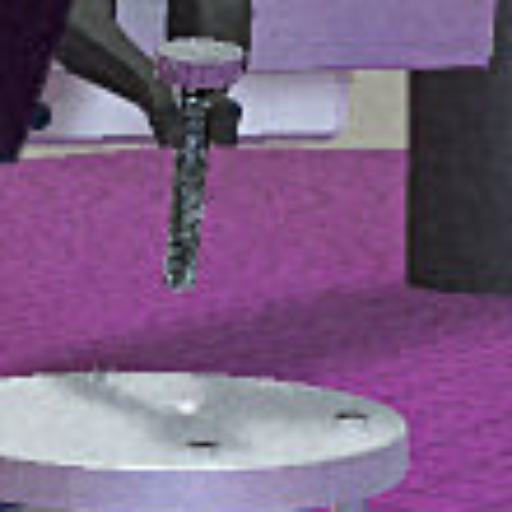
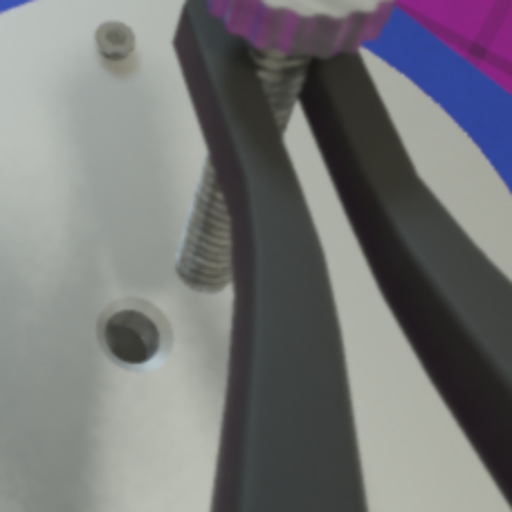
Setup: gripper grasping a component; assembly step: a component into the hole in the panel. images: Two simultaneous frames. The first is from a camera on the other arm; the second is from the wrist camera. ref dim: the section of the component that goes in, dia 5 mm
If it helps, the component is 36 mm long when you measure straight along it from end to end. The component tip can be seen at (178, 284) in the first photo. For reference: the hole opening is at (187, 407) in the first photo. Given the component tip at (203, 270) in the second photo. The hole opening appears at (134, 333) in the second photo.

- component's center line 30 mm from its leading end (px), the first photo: (196, 90)
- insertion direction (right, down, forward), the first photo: [0.02, 0.99, 0.14]
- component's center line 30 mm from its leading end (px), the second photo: (285, 18)
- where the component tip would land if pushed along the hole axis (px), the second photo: (150, 328)
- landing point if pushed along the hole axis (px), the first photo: (177, 408)

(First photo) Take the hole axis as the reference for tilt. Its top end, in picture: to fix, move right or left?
left

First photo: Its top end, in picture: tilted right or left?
right

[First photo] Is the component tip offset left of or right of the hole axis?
left

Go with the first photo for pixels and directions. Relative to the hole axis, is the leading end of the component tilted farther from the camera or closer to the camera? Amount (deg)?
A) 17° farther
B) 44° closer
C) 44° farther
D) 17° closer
A
